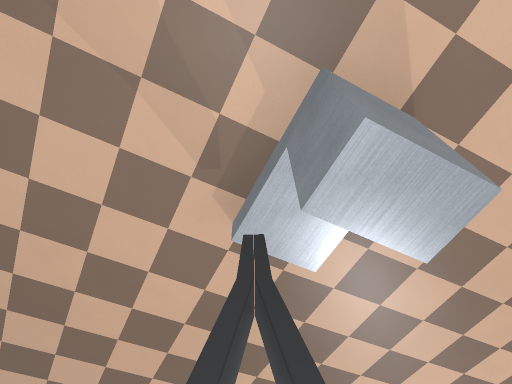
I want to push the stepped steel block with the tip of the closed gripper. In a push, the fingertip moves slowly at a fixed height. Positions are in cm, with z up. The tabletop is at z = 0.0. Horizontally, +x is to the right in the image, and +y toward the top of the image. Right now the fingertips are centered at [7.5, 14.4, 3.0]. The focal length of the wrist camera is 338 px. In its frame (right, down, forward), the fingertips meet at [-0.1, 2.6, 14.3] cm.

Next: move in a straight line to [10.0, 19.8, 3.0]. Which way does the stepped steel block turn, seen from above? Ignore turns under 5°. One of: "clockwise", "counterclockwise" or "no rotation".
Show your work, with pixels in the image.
The push goes from [253, 253] to [326, 133].
In the image, it goes mostly up.
The center of mass is at [344, 174]. Projected to the push's height, it's at [349, 183].
The push's line passes left of the center of mass.
Pushing up, left of the center of mass, turns it clockwise.
Answer: clockwise
